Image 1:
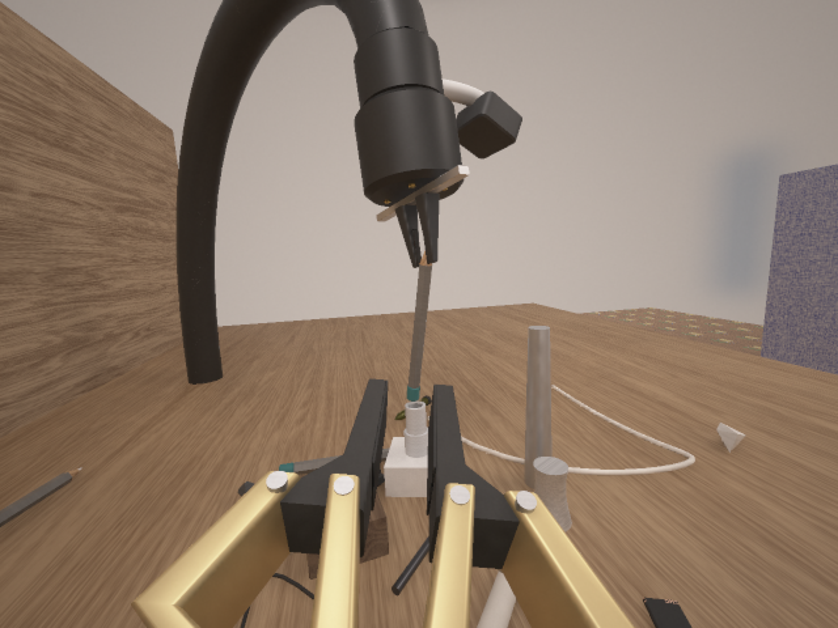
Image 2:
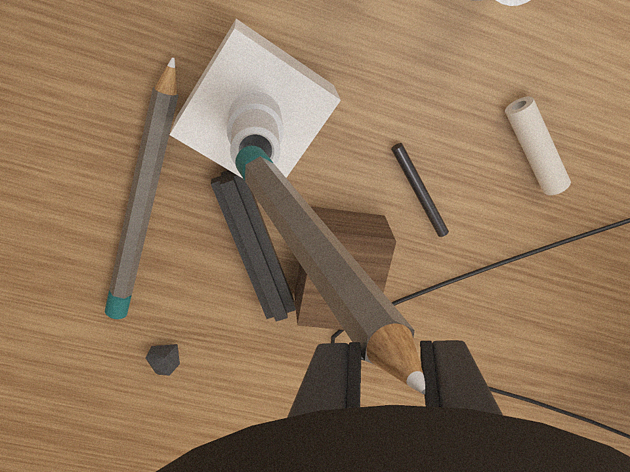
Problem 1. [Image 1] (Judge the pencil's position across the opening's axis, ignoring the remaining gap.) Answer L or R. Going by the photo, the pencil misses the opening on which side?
L
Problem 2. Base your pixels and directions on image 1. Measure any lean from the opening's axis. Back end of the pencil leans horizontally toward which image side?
Right
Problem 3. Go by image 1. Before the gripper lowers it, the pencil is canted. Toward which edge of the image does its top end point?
Right
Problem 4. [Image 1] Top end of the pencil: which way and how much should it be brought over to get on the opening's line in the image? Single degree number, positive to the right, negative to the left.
-7°
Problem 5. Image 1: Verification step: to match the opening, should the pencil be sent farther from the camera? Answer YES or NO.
NO
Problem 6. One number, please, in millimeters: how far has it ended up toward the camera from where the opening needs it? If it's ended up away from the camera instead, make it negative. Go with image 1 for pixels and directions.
-0.9 mm
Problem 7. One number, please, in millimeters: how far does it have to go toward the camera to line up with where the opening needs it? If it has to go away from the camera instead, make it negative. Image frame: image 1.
+0.9 mm
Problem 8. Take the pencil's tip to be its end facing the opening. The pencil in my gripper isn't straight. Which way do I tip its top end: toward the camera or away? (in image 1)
Away from the camera.
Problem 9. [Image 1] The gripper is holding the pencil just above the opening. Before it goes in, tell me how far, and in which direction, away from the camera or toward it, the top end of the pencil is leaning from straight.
11 degrees, toward the camera
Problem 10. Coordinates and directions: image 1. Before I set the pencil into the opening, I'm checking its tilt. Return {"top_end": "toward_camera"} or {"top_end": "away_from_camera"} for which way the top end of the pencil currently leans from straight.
{"top_end": "toward_camera"}
